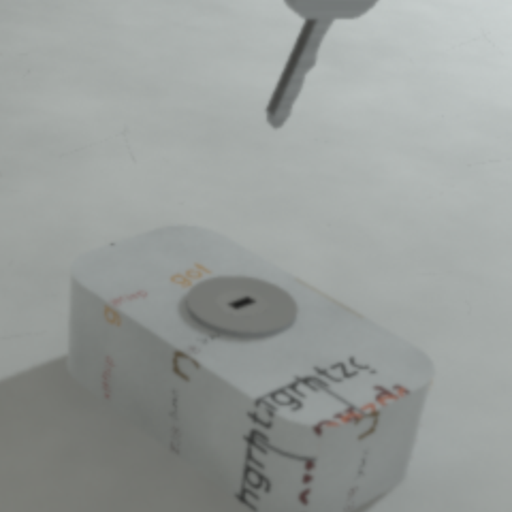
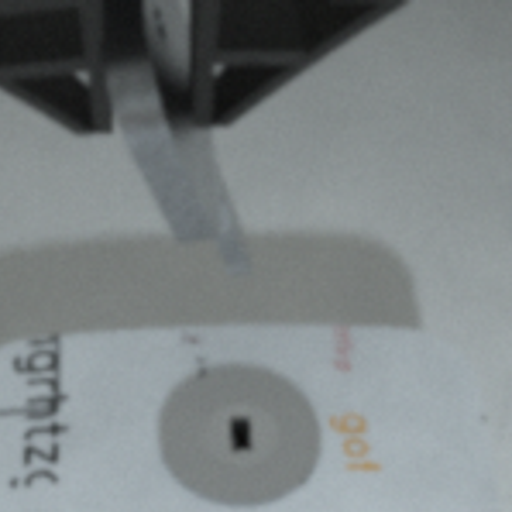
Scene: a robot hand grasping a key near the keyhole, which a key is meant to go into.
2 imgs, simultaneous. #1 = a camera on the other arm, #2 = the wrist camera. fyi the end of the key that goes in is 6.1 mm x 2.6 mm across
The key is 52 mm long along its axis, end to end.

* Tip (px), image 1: (273, 124)
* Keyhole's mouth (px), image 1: (242, 303)
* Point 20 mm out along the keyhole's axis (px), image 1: (252, 223)
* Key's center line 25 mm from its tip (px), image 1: (325, 10)
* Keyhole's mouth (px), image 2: (240, 433)
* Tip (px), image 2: (241, 269)
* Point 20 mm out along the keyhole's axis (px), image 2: (247, 365)
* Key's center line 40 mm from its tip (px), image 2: (158, 72)
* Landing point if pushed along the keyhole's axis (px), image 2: (229, 435)
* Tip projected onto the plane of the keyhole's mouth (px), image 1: (248, 306)
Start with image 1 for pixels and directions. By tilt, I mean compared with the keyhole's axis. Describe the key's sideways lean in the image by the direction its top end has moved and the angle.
Right, 16°
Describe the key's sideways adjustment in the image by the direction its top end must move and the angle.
Left, 16°
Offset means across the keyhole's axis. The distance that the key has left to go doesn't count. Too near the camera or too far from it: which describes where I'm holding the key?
Too near the camera.
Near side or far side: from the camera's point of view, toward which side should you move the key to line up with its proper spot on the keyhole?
Far side
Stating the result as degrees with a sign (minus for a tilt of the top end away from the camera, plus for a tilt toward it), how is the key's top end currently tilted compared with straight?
+3°
